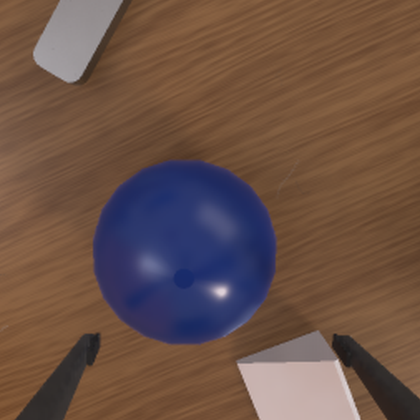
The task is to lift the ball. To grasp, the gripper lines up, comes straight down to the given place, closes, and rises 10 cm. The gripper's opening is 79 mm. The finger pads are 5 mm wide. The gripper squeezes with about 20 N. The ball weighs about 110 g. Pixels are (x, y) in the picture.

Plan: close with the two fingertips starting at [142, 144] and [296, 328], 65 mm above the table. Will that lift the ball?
No
